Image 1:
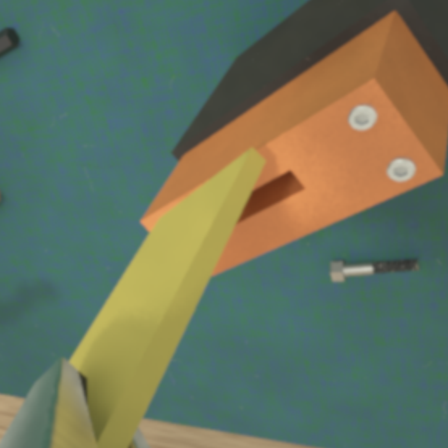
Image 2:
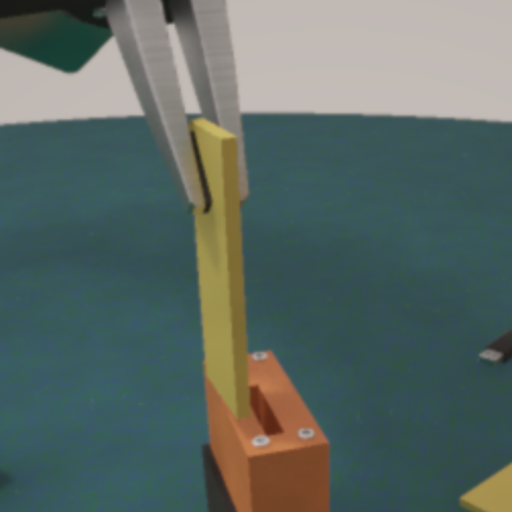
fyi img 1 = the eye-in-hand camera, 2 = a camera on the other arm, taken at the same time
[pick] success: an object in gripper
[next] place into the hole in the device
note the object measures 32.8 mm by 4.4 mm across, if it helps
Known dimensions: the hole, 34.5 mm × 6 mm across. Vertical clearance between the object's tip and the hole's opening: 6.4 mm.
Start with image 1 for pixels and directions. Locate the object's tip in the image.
x=208, y=191
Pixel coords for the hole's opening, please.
x=239, y=210
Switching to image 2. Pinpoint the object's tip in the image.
x=227, y=395
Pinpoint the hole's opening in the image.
x=261, y=409
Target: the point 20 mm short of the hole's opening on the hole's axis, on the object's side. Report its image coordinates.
x=259, y=353
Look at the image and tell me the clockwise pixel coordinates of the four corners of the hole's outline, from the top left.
x=240, y=387, x=257, y=384, x=285, y=433, x=266, y=436
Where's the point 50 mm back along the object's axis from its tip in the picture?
x=218, y=248
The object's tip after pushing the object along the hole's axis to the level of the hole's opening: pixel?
x=229, y=413
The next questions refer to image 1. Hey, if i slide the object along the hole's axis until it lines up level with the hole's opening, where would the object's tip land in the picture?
x=216, y=177
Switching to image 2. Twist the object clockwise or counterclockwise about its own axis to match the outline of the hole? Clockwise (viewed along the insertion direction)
clockwise
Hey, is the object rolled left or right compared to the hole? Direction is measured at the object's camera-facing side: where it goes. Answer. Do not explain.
right
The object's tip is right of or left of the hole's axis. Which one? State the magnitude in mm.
left, 11 mm
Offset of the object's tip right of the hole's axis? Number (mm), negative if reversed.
-11
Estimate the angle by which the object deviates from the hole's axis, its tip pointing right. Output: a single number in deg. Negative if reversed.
0
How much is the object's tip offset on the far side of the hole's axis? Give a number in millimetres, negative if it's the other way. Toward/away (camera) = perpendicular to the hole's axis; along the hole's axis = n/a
-1
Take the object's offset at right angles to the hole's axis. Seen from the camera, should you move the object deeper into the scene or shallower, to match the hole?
Deeper
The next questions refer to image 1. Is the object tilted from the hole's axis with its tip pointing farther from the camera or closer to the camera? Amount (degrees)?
0°
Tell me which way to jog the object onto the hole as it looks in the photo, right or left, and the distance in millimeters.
Right, 9 millimeters
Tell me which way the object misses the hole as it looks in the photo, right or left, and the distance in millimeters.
Left, 9 millimeters
